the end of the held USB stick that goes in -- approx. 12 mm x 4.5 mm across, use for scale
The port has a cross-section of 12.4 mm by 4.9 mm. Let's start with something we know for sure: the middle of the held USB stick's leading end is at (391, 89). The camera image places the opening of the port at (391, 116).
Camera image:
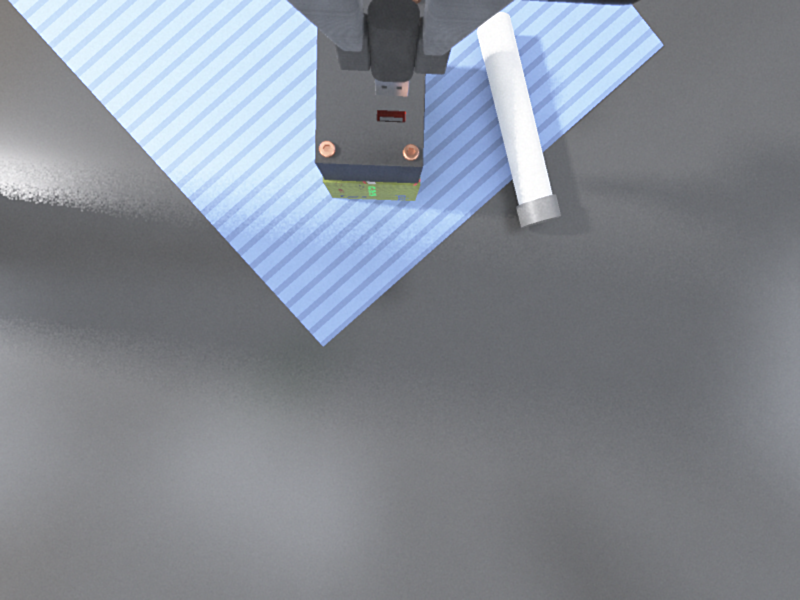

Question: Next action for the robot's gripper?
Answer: It's lined up and straight, so guide it straight in.
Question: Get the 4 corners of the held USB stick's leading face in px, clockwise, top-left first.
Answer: (375, 82), (408, 84), (407, 96), (375, 95)
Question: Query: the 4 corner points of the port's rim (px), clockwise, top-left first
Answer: (376, 109), (405, 111), (405, 122), (376, 121)
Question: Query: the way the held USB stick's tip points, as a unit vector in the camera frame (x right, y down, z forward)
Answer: [-0.04, -0.04, 1.00]
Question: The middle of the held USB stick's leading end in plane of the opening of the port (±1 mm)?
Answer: No
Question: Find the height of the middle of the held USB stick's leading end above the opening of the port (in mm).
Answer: 21
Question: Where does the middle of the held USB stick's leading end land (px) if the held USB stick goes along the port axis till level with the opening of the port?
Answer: (391, 116)
